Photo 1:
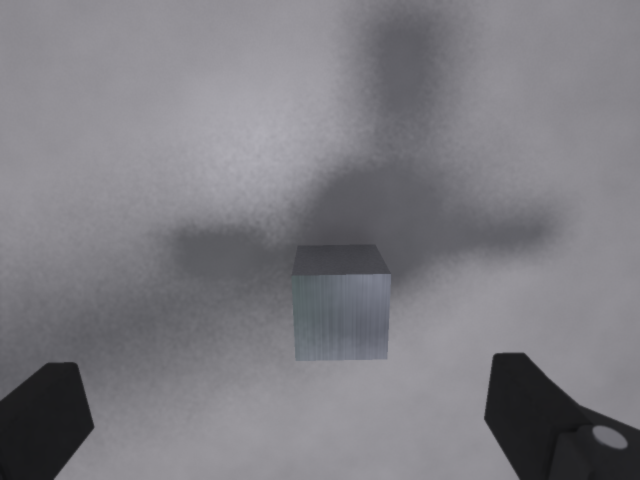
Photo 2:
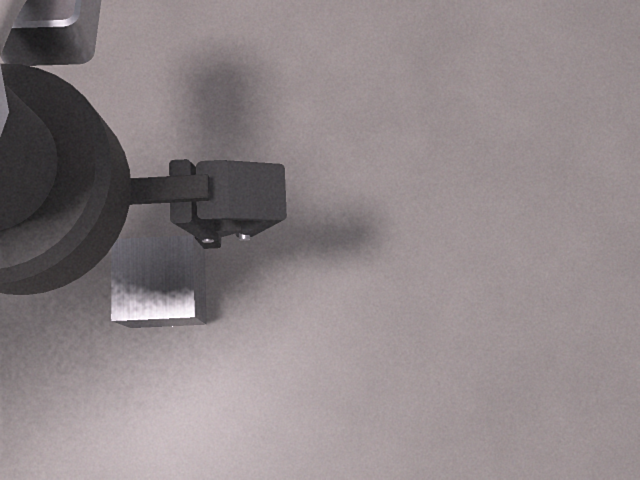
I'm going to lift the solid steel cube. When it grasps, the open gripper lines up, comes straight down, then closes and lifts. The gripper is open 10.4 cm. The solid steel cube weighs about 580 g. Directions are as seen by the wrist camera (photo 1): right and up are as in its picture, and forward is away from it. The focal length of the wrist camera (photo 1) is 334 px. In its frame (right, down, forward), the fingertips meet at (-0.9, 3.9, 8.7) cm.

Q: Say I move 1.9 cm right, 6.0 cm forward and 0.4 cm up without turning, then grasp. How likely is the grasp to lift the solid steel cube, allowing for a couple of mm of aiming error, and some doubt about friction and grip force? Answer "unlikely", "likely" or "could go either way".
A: could go either way
